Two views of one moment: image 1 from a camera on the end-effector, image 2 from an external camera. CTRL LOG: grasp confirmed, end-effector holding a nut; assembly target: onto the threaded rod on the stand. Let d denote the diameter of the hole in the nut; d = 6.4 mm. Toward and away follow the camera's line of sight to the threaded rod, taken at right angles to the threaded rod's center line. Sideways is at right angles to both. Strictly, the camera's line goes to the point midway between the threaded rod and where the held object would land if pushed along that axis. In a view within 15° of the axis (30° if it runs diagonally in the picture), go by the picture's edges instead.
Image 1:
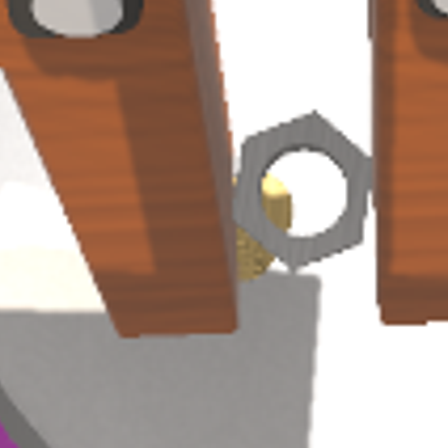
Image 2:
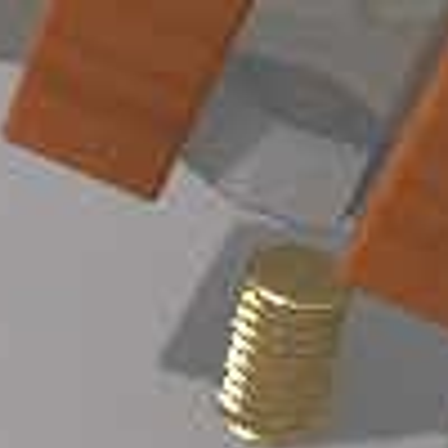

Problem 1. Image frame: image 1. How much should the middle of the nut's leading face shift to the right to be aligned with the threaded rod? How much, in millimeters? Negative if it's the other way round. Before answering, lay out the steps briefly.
Leading end at (304,195), threaded rod at (256,206)
Gap along the axis ≈ 4.5 mm
Pushed straight on, it lands at (294,216)
Its miss has a component of 37.8 px to the right
Scale that way ≈ 13.3 px/mm
Offset = 37.8 / 13.3 = 2.8 mm
=> -2.8

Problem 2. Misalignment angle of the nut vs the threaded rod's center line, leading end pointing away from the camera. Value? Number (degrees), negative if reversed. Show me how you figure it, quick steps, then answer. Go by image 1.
Leading end at (304,195)
10 mm back along its center line: (301,183)
If it were straight, that would be at (329,145)
The difference has a component of 43.4 px nearer to the camera
At about 13.78 px/mm, that's 43.4 / 13.78 = 3.1 mm
Its rear end leans asin(3.1 / 10) = 18° that way, so its leading end points further from the camera
=> 18
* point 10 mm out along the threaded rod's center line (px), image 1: (278,158)
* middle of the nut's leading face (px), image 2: (265,184)
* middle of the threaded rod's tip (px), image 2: (299,274)
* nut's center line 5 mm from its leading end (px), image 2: (303,100)
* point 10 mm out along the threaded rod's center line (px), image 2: (334,115)
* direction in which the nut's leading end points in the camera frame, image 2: [-0.35, 0.79, 0.50]
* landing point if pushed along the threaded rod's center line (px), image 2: (250,255)
